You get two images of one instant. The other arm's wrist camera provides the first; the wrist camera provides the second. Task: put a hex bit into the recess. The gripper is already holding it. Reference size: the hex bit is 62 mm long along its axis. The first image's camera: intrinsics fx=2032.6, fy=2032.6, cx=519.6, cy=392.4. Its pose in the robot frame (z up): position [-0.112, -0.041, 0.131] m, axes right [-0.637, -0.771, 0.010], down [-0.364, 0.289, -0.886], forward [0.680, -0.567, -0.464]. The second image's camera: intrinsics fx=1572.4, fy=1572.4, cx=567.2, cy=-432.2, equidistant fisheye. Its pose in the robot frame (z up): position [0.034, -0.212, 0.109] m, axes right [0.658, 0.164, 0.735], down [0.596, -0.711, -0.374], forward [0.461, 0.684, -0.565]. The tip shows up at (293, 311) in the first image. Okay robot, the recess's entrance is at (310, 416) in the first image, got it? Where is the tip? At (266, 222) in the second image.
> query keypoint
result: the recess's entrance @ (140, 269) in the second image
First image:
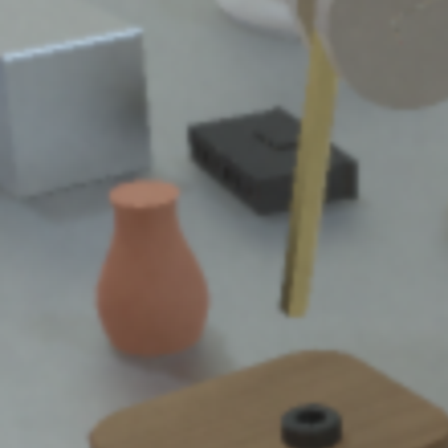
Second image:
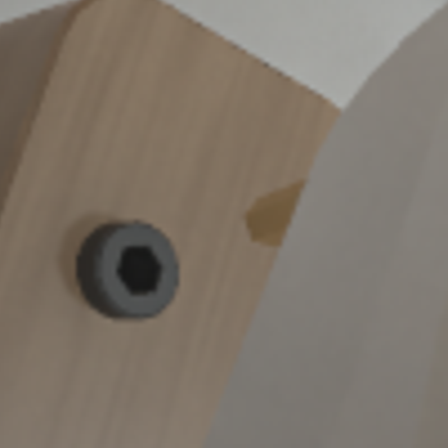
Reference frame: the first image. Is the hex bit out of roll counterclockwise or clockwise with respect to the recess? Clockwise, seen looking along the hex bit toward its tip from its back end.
Clockwise
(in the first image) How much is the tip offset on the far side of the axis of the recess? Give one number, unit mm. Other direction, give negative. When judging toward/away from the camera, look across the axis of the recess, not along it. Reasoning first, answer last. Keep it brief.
The first image: tip at (293, 311), recess at (310, 416)
The second image: tip at (266, 222), recess at (140, 269)
Let g be the gap along the axis, d the offset away from the first image's camera, and s the offset to the right in the first image
s ≈ -1.7 mm
In the first image it looks 14.4 mm out along the axis: 0.88 g + 0.47 d = 14.4
In the second image it looks -2.7 mm across the axis (down is positive): 0.87 d + 0.5 s = -2.7
Solving: g = 17.5 mm, d = -2.1 mm
Answer: -2.1
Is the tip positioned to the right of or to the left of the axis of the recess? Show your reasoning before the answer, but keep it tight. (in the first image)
Tip at (293, 311), recess at (310, 416)
Gap along the axis ≈ 17.5 mm
Pushed straight in, it lands at (298, 424)
Its miss has a component of 12.4 px left
Scale that way ≈ 7.2 px/mm
Offset = 12.4 / 7.2 = 1.7 mm
Answer: Left
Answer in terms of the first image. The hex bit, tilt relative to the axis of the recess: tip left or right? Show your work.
Tip at (293, 311)
30 mm back along its center line: (318, 119)
If it were straight, that would be at (283, 99)
The difference has a component of 33.4 px right
At about 7.89 px/mm, that's 33.4 / 7.89 = 4.2 mm
Its back end leans asin(4.2 / 30) = 8° that way, so its tip points left
Answer: Left
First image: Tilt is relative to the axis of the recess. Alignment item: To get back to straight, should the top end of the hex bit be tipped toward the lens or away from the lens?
The top end should be tipped 10° away from the lens.
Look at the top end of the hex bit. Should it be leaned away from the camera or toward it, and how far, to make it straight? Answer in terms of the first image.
Away from the camera, 10 degrees
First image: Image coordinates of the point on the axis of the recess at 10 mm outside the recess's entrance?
(308, 352)
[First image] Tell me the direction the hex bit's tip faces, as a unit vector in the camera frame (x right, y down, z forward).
[-0.17, 0.79, 0.59]
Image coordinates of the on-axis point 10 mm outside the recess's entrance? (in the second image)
(208, 264)
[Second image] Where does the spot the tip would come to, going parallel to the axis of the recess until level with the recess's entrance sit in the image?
(140, 237)
